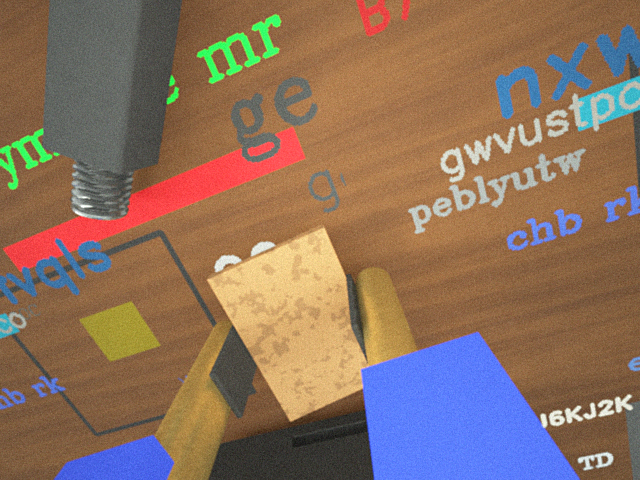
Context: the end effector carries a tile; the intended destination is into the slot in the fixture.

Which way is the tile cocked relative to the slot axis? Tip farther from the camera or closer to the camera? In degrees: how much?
Closer, 1°
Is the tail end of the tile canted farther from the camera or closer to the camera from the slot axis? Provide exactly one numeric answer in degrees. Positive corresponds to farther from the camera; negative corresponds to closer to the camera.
1
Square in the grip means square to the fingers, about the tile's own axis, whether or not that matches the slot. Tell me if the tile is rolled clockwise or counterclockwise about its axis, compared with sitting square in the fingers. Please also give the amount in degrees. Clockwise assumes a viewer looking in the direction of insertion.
Counterclockwise, 10°
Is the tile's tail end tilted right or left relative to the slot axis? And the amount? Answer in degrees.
Left, 2°
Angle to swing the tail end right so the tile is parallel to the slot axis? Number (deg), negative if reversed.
2
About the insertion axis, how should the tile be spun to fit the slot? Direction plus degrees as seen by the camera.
CW 12°
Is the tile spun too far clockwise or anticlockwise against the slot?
anticlockwise
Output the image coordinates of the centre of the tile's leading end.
(338, 395)
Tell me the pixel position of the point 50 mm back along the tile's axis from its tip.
(283, 285)
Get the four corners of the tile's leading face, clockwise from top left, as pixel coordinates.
(290, 413), (385, 369), (389, 376), (290, 422)
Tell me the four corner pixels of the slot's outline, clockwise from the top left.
(293, 437), (388, 415), (390, 426), (291, 447)
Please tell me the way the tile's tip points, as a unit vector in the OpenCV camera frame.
[0.38, 0.87, 0.31]
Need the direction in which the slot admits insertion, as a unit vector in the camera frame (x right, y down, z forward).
[0.35, 0.88, 0.32]
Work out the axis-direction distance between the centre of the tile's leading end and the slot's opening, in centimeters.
1.7 cm
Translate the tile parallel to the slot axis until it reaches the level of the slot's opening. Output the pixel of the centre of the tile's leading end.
(353, 427)
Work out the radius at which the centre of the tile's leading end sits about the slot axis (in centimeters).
0.6 cm
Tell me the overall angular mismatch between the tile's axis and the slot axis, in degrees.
2°
